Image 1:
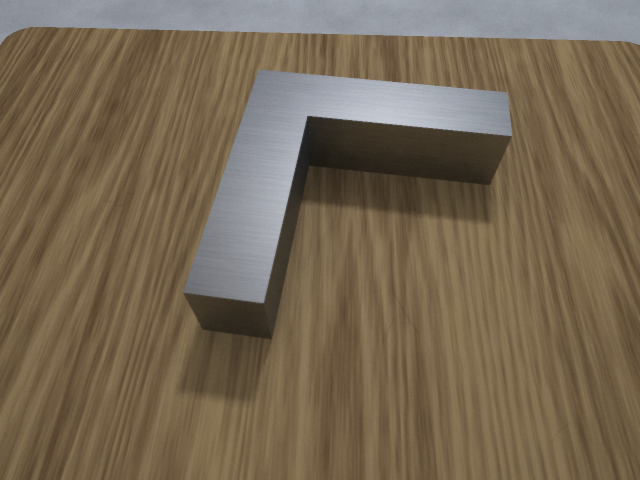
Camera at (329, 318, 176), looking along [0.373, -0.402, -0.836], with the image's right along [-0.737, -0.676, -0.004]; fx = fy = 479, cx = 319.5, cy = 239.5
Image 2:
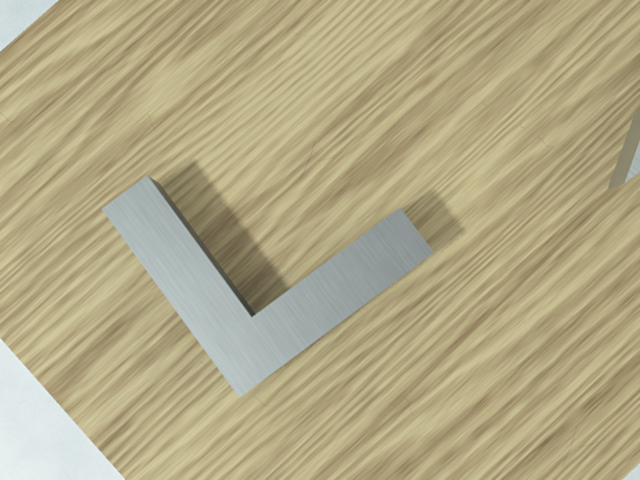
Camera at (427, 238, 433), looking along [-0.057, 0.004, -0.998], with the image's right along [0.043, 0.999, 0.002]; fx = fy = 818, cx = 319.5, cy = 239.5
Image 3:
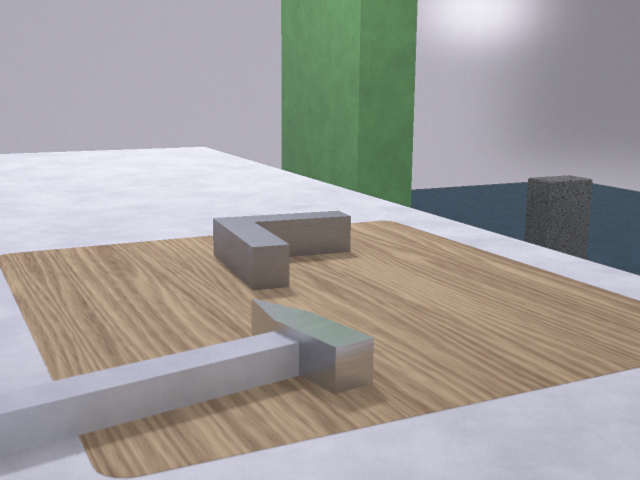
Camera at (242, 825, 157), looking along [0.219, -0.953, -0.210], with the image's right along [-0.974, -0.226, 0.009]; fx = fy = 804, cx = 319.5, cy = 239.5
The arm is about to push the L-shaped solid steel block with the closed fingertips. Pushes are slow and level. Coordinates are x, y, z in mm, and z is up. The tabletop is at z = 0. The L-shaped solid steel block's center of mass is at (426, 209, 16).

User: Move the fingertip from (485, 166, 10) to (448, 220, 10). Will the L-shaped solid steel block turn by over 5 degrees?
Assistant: Yes
